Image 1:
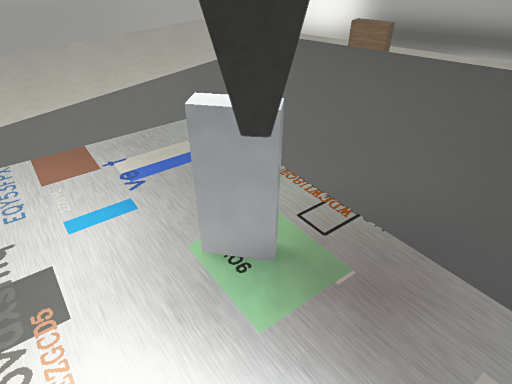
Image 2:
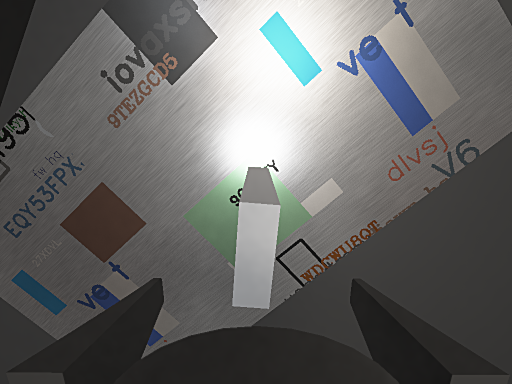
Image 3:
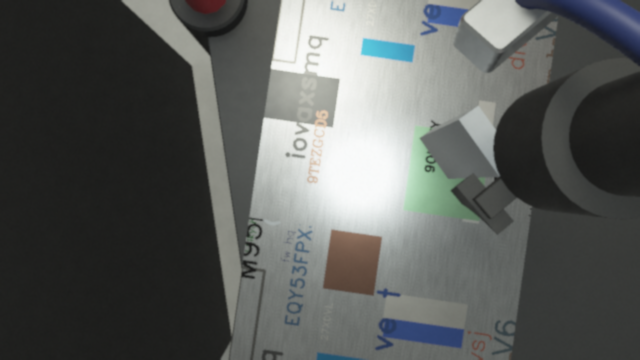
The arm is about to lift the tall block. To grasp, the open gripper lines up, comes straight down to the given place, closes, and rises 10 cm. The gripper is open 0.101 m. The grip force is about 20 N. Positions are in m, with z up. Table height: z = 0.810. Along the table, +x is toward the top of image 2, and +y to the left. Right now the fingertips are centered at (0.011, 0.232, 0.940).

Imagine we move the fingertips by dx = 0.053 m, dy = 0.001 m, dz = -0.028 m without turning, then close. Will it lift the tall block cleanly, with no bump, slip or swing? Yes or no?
Yes

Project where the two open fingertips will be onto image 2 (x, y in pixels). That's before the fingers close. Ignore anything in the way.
(171, 182) and (340, 183)

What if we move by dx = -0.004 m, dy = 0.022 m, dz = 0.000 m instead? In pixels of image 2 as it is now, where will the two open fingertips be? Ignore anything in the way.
(123, 295) and (309, 296)

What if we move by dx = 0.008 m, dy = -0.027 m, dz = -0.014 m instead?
(217, 262) and (389, 262)

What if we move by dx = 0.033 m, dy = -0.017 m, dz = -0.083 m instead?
(217, 192) and (337, 192)

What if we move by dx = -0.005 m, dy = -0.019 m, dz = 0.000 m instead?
(198, 297) and (384, 298)

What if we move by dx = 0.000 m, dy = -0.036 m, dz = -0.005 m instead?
(230, 283) and (412, 284)

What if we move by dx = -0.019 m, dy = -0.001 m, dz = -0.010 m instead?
(174, 307) and (343, 308)

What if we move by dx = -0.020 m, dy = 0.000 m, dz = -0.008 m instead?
(171, 310) and (342, 311)
